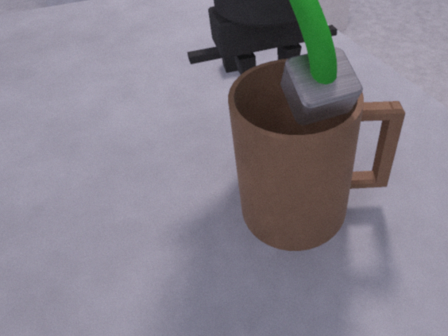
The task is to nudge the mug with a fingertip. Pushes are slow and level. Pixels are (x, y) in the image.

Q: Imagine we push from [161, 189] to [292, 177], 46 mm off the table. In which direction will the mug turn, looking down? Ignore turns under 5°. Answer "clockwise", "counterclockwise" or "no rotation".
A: counterclockwise

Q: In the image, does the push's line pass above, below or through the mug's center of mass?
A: Below it

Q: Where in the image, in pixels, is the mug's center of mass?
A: [303, 161]
